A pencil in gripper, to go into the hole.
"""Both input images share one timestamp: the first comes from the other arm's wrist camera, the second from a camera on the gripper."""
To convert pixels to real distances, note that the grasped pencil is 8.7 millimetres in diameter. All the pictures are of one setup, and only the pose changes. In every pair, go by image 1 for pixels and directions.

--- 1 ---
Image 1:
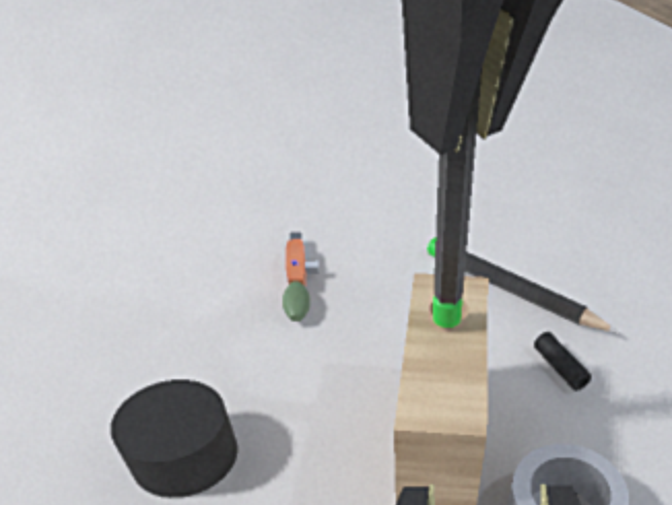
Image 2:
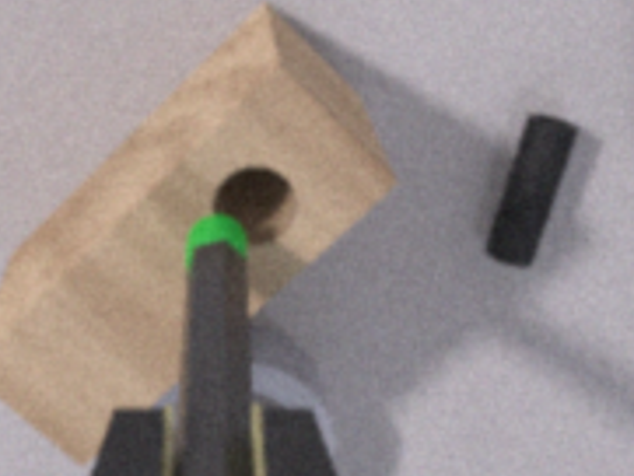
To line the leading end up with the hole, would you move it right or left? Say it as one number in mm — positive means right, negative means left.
1
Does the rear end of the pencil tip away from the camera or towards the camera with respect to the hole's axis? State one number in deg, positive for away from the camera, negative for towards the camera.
-1
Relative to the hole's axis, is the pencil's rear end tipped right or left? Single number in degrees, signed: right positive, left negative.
0
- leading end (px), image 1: (446, 320)
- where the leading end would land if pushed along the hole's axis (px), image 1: (446, 324)

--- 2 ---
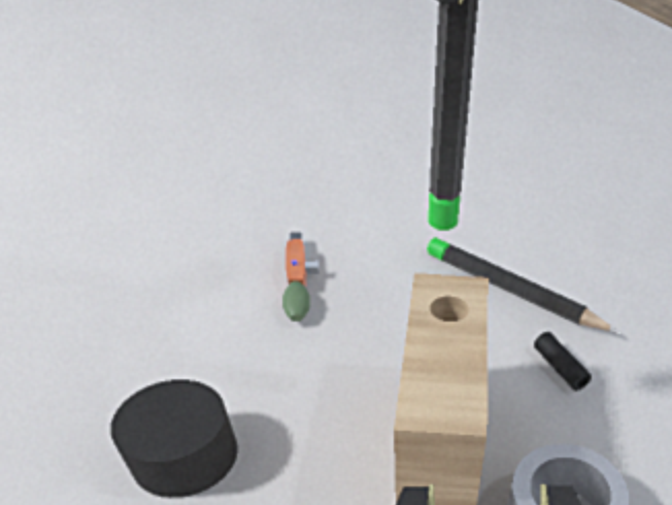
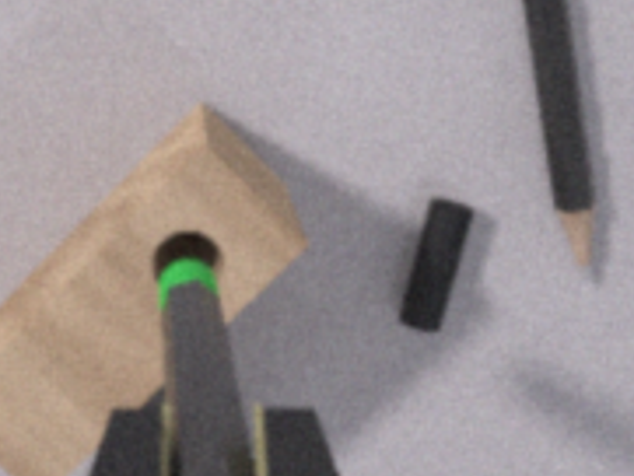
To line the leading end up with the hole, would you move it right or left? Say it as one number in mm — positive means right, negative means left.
3
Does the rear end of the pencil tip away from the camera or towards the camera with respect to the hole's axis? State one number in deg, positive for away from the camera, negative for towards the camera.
1
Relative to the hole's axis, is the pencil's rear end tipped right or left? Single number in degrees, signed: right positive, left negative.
1
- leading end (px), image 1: (442, 224)
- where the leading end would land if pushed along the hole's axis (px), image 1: (439, 301)

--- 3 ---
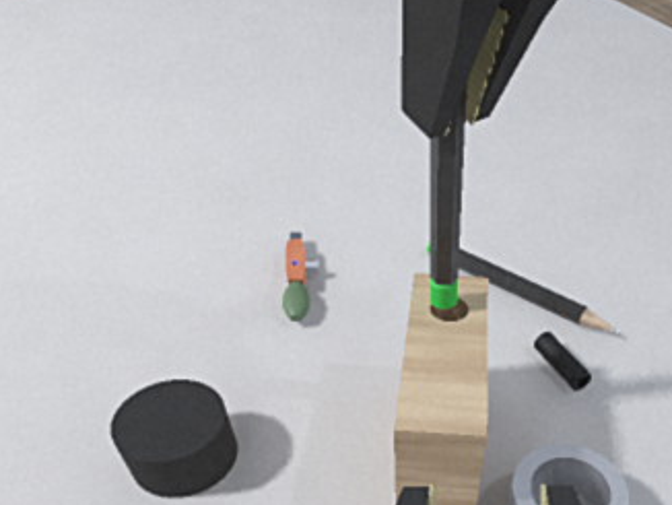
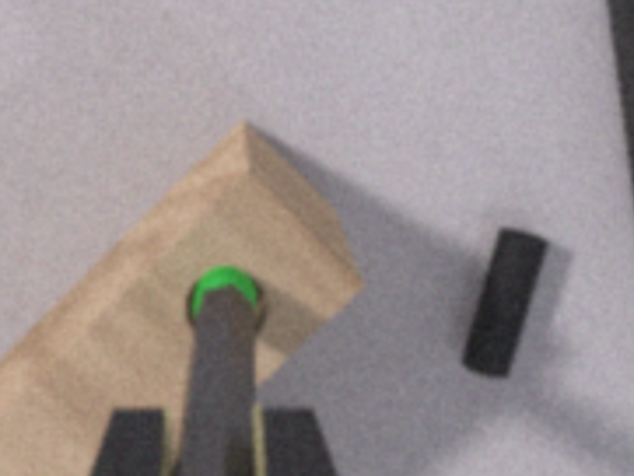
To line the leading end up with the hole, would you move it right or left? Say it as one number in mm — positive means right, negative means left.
2
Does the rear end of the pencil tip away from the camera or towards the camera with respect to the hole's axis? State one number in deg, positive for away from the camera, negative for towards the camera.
-1
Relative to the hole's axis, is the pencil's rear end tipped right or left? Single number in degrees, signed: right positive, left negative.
-1
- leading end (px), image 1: (443, 302)
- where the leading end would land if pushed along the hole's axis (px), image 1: (443, 304)

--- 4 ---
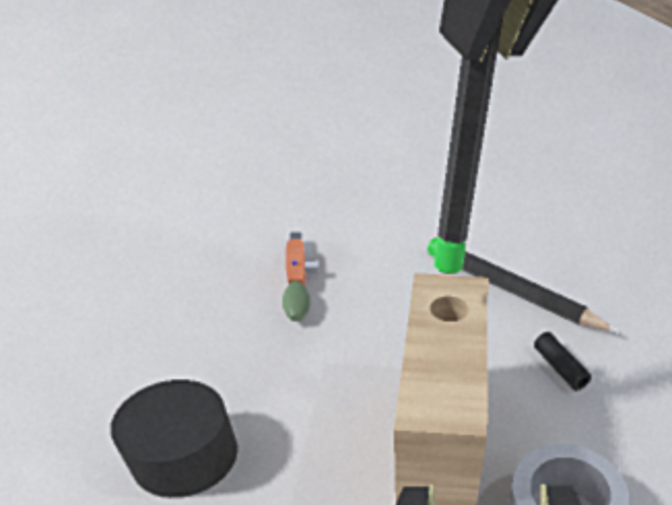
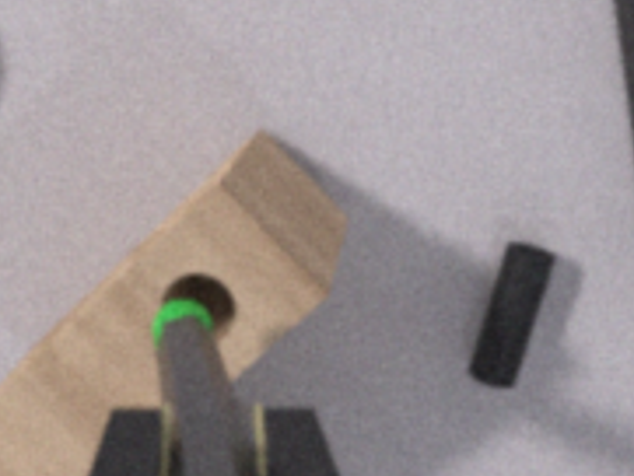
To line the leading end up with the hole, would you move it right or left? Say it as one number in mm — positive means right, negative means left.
1
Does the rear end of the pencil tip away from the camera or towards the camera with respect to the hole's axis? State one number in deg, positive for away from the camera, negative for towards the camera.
15
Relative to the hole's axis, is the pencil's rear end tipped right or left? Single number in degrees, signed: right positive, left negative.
5
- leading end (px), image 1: (447, 269)
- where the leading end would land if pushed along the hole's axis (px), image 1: (445, 305)
